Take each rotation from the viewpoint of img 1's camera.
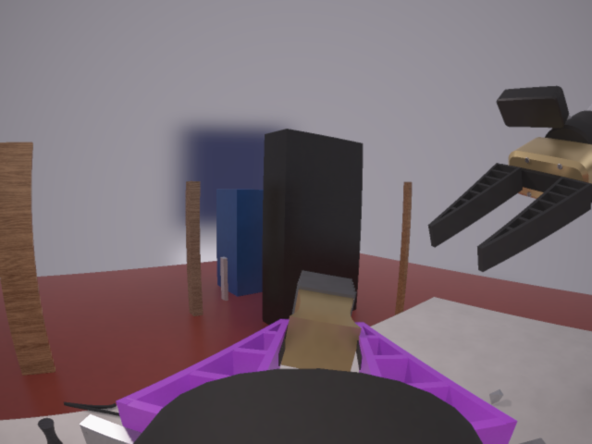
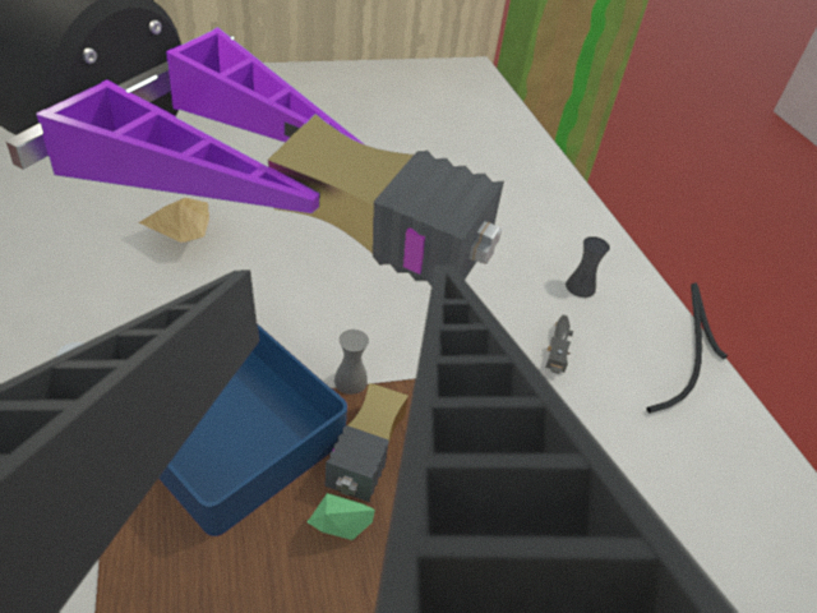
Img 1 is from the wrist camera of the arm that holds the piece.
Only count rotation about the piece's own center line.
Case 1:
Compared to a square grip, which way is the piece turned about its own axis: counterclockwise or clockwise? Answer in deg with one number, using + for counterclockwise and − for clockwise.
-8
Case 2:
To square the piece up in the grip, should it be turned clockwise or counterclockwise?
Counterclockwise
